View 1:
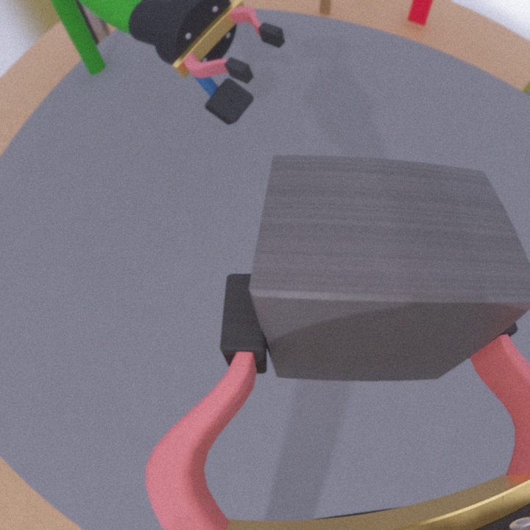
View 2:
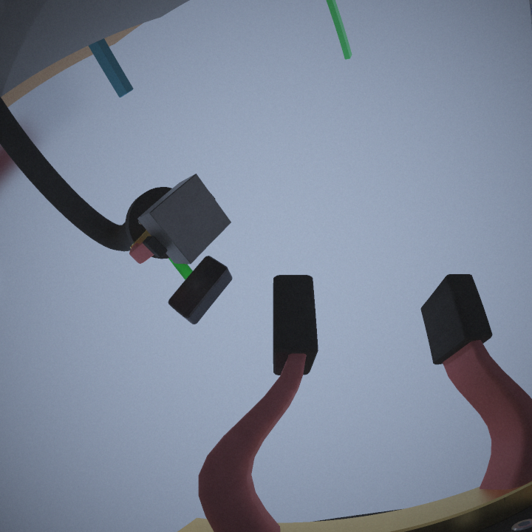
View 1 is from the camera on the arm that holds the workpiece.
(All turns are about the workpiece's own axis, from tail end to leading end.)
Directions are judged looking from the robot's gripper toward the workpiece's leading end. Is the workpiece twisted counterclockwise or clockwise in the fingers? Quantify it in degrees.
5 degrees counterclockwise
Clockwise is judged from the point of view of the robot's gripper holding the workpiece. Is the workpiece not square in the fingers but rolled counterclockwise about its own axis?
Yes
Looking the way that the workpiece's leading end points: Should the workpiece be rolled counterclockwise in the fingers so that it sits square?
No
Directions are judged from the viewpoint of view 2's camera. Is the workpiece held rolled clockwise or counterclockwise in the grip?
Clockwise
